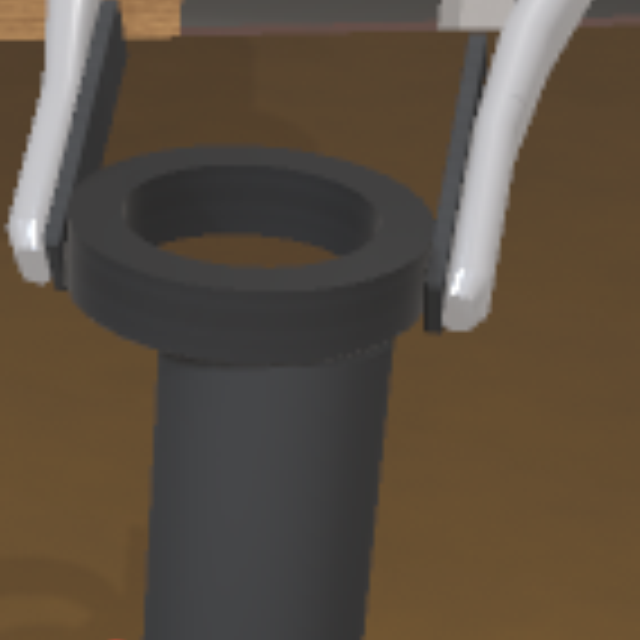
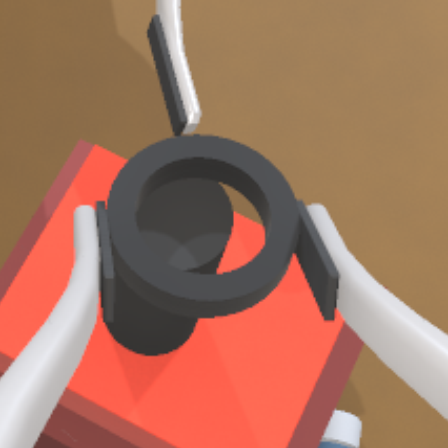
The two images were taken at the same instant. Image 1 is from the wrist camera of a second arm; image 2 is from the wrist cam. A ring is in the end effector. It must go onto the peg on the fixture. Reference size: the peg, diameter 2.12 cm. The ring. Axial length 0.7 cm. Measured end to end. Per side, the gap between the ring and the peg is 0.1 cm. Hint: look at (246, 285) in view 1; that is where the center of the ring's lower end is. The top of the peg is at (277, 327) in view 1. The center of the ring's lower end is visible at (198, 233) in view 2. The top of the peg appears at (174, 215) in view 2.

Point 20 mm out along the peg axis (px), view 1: (294, 104)
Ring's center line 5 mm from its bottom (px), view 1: (249, 234)
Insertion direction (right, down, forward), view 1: [-0.05, 0.87, 0.48]
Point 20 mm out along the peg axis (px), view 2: (187, 167)
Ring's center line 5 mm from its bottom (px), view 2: (201, 219)
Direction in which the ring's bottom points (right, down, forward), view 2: [0.01, 0.54, 0.84]
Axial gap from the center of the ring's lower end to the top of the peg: 2.1 mm
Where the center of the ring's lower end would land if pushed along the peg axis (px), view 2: (197, 238)
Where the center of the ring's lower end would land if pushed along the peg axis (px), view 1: (244, 307)
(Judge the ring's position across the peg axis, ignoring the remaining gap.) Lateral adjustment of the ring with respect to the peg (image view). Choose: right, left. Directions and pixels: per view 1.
Right
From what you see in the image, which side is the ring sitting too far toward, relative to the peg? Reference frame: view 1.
The left
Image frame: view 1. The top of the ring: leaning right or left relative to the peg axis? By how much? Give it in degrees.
0 degrees
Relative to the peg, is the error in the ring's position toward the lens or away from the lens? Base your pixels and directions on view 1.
Away from the lens
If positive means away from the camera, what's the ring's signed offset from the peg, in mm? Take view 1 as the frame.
+5.0 mm
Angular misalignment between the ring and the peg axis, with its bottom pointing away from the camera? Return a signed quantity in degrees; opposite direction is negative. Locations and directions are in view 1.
7
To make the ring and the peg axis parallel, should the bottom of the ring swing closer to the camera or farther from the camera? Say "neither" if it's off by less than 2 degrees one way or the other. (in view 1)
Closer
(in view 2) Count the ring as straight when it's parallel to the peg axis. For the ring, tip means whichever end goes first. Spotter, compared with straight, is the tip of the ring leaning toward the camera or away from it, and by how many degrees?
Toward the camera, 6°
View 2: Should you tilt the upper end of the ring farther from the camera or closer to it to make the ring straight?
closer
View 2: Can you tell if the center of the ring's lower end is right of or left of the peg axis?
Right
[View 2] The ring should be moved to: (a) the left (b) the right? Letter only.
a
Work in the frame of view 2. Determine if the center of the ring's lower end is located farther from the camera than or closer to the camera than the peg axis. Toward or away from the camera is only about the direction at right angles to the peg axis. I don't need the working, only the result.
Closer
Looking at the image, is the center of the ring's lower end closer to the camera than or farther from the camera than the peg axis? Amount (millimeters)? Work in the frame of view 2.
Closer, 3.1 mm
